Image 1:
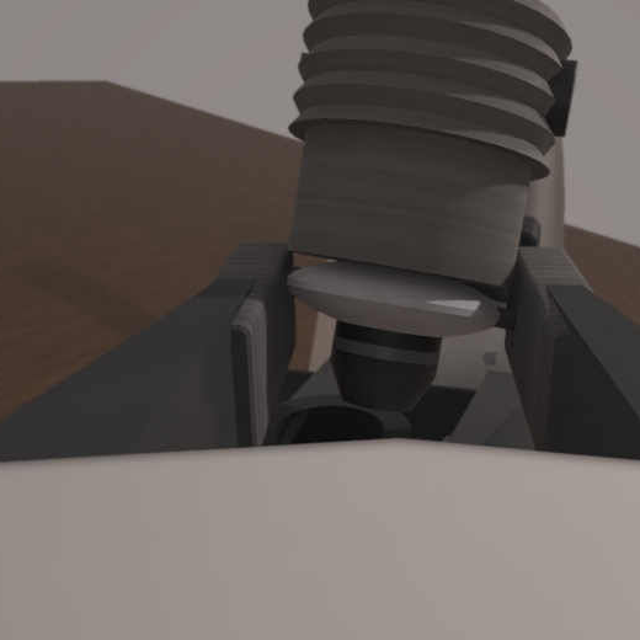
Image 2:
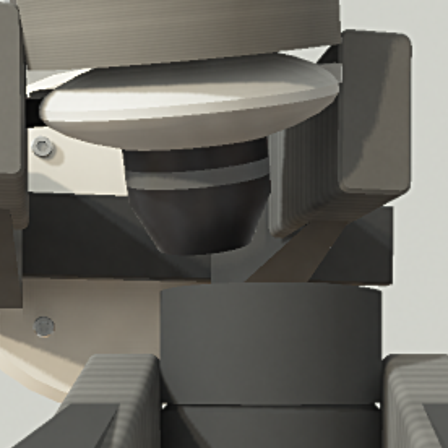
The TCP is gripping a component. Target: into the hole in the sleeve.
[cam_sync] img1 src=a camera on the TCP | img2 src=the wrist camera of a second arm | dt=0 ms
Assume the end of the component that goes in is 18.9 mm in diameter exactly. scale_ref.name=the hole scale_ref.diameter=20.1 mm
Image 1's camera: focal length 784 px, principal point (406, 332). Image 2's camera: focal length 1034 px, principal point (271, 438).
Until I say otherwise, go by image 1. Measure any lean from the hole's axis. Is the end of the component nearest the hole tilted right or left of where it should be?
left

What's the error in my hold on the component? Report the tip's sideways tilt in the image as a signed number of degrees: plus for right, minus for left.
-10°

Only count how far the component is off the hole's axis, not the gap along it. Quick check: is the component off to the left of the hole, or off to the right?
It's off to the right.

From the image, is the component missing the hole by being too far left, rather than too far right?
No

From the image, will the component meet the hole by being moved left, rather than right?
Yes

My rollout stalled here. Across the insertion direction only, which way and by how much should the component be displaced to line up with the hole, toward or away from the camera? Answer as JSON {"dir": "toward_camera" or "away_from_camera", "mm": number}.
{"dir": "away_from_camera", "mm": 2.4}

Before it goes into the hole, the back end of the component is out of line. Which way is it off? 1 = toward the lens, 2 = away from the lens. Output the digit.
2

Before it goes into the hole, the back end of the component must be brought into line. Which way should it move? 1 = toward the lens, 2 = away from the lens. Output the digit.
1

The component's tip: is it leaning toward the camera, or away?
toward
